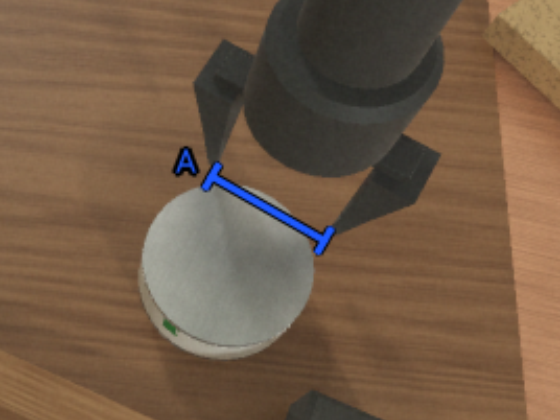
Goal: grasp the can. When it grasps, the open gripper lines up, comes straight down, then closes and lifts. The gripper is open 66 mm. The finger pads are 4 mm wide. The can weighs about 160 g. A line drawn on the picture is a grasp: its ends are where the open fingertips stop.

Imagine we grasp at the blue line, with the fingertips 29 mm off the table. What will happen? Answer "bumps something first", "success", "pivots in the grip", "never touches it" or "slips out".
slips out
